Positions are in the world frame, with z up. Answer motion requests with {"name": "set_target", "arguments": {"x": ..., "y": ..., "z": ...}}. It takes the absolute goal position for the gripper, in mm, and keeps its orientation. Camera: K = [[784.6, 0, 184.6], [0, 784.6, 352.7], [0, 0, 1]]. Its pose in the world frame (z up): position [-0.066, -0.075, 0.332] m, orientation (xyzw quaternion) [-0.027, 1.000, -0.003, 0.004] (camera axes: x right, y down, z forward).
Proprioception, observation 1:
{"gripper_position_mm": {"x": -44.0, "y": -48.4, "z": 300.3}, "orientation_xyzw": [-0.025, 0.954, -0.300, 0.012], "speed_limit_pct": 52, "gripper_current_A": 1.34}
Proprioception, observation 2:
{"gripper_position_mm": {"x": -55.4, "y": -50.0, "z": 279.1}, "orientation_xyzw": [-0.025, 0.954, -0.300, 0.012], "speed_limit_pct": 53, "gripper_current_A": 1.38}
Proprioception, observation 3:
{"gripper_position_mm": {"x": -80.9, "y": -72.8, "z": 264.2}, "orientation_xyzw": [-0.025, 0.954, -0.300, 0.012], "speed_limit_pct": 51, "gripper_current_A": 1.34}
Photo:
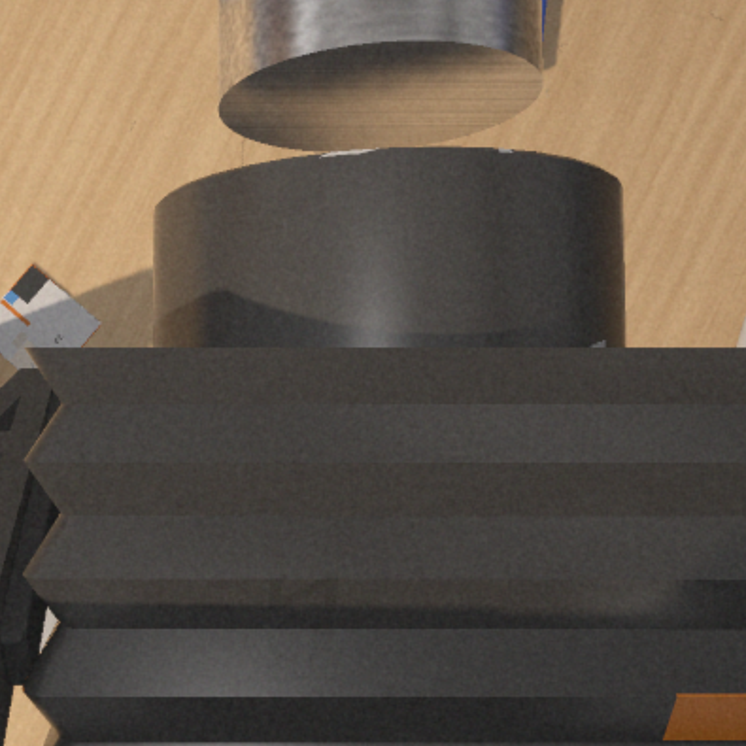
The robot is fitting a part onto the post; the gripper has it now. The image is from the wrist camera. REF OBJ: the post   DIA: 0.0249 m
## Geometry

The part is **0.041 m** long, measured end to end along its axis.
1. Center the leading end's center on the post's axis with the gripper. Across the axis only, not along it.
{"name": "set_target", "arguments": {"x": -80.9, "y": -72.8, "z": 264.8}}
